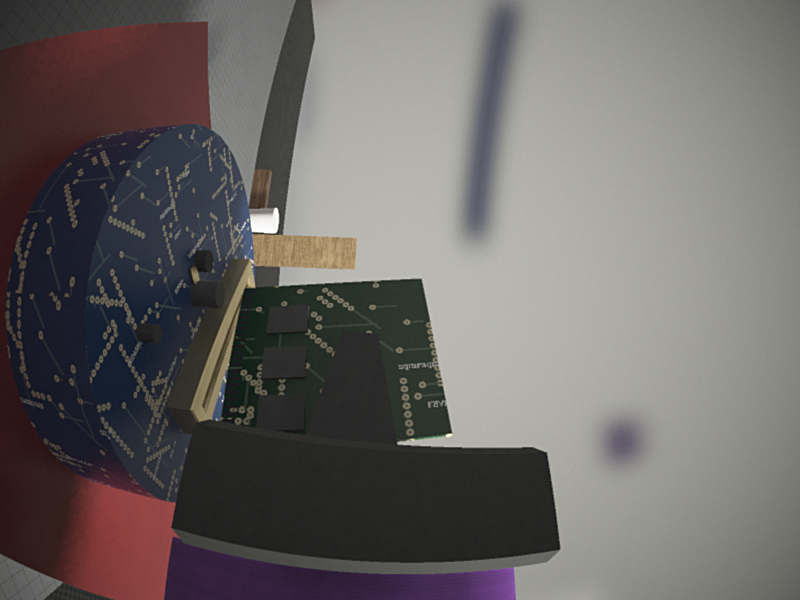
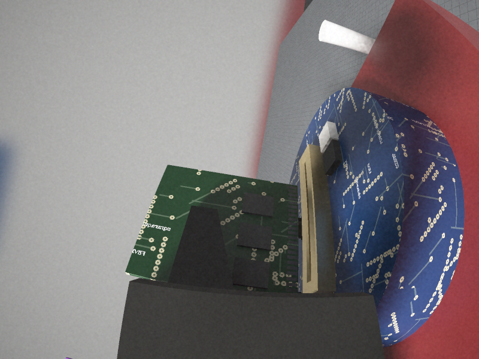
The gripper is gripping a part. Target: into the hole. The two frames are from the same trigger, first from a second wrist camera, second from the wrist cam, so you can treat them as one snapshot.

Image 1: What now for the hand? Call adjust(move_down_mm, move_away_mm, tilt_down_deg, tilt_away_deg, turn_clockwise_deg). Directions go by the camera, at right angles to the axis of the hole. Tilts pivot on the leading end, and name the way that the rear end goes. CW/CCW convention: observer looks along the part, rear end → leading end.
adjust(-6.2, 7.1, 5, 1, 9)
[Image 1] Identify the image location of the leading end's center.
(230, 357)
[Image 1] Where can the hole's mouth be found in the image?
(228, 335)
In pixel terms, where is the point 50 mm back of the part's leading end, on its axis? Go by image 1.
(415, 348)
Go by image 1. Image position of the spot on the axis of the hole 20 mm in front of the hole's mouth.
(294, 339)
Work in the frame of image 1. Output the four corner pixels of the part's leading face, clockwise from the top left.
(243, 289), (244, 292), (220, 444), (217, 442)
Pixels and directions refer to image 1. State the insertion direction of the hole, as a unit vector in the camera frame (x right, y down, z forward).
[-0.99, -0.04, -0.13]
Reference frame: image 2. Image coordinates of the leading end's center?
(297, 237)
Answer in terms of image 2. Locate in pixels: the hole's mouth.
(307, 214)
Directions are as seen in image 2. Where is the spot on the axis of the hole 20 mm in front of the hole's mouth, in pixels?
(255, 207)
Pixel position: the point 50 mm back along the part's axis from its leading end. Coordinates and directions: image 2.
(161, 215)
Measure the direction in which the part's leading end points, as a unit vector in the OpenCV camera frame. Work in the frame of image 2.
[0.99, 0.16, -0.01]
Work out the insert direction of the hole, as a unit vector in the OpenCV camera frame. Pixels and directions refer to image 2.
[0.98, 0.16, 0.09]
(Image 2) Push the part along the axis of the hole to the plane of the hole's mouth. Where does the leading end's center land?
(306, 238)
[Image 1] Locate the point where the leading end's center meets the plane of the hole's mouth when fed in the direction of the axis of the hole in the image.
(219, 356)
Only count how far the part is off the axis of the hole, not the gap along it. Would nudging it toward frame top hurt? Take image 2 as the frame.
No
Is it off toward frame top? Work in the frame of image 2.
No
